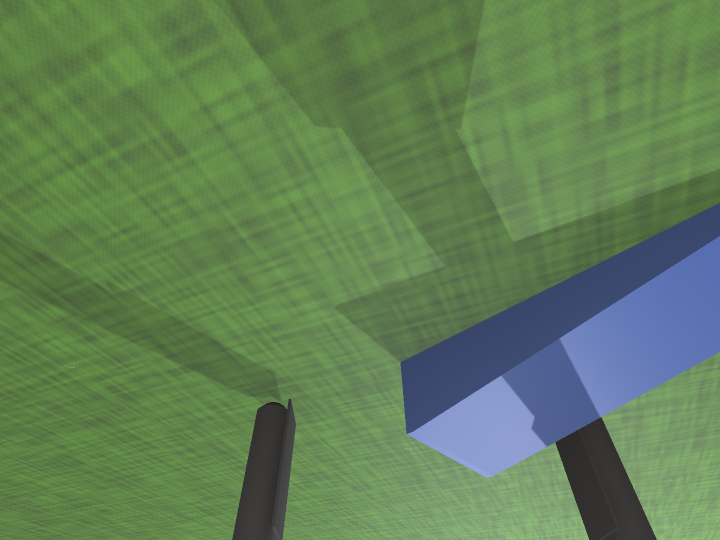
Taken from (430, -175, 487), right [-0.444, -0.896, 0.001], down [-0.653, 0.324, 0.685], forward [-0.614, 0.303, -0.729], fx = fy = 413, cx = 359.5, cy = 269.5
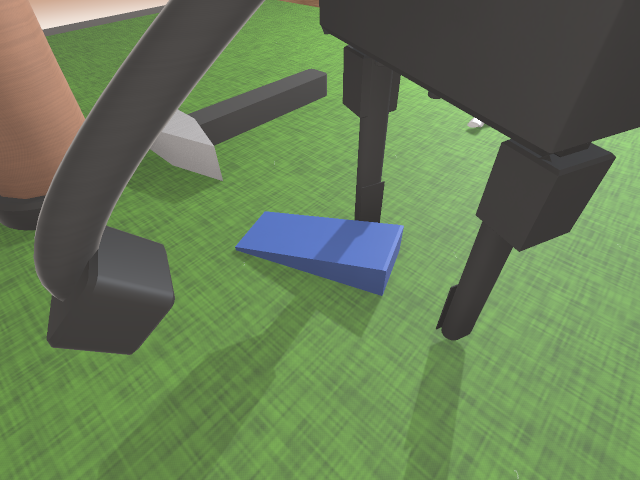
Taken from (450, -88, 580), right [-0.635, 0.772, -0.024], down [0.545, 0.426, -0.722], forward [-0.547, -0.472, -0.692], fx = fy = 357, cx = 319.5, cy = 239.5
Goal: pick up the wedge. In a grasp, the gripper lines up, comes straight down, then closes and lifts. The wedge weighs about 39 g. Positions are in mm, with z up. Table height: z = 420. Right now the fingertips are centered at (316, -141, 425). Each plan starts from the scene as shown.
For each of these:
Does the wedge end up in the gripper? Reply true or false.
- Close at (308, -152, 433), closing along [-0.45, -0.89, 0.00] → false
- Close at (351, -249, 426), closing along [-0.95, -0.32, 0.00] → false
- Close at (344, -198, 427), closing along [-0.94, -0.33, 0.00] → true
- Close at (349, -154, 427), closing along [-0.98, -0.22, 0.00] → false
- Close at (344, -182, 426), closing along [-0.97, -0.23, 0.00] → true
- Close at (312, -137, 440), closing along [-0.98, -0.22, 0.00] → false
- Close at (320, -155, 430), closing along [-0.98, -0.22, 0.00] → true
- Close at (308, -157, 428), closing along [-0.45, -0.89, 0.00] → false
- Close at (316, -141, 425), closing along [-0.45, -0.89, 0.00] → false
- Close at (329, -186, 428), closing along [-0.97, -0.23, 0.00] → true
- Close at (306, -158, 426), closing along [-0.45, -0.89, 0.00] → false
